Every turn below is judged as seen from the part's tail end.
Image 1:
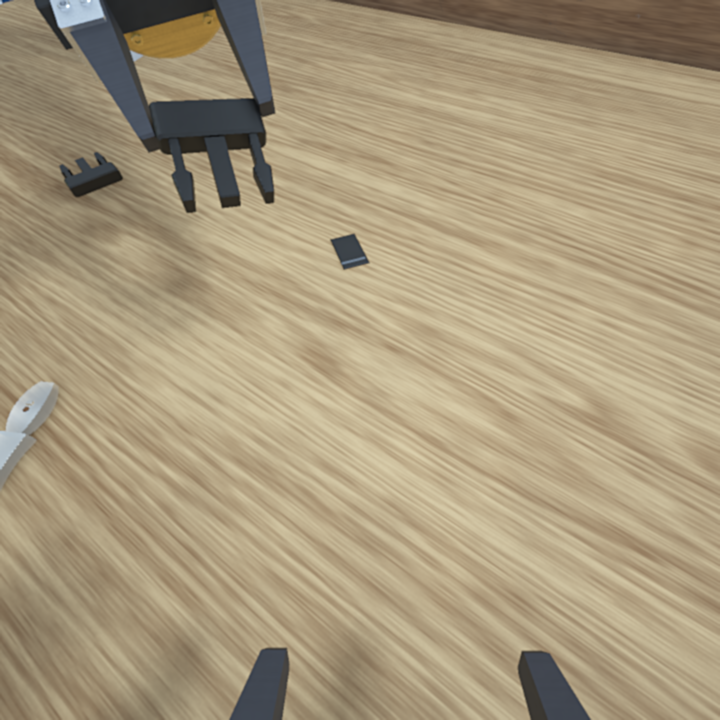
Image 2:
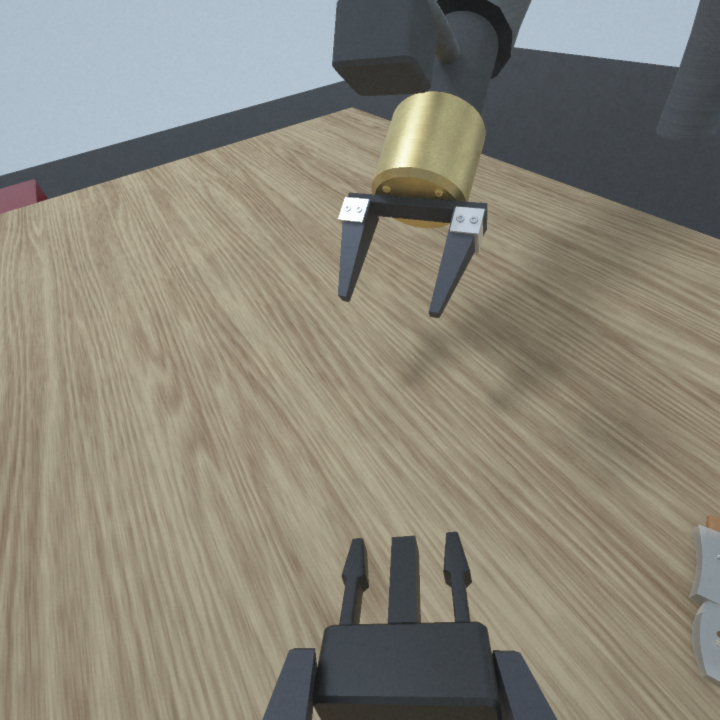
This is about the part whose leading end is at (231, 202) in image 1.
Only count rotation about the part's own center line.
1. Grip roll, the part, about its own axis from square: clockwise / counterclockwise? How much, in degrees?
12 degrees counterclockwise
